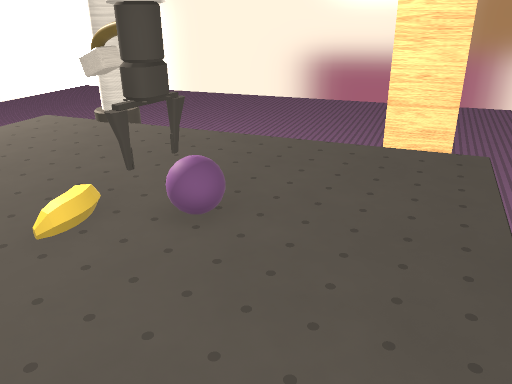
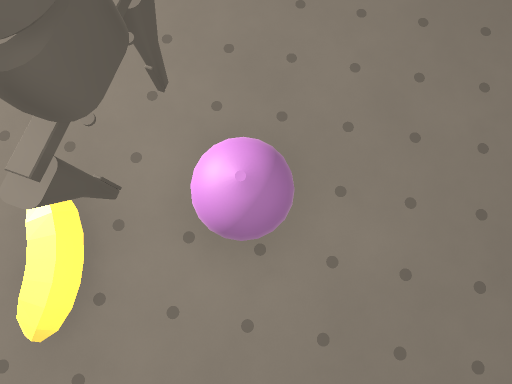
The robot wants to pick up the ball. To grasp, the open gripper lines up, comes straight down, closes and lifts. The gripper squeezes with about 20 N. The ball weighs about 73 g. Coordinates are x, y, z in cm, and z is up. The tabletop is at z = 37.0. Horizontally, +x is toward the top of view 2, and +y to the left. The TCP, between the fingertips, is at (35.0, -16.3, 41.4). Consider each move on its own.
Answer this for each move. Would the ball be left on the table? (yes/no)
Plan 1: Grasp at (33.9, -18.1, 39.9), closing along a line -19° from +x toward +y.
yes
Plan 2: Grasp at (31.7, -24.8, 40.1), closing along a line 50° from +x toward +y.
yes
